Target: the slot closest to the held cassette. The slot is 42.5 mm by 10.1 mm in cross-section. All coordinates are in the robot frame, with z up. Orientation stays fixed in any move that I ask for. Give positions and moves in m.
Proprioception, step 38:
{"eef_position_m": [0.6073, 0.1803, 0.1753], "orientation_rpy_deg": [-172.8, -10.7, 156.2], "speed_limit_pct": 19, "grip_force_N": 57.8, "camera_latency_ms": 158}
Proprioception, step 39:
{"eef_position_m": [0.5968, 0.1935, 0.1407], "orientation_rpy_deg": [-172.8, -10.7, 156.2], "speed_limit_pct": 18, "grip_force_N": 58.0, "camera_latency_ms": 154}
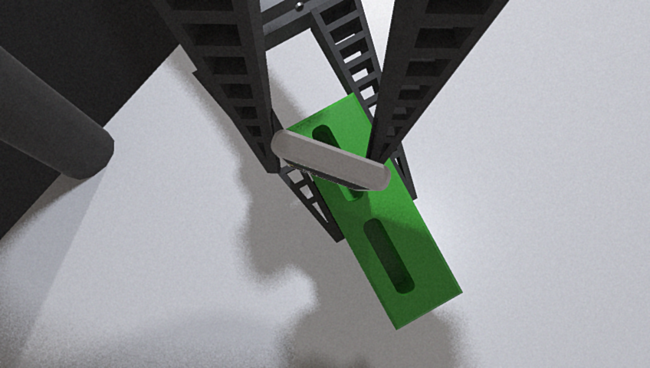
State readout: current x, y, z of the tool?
[0.5968, 0.1935, 0.1407]
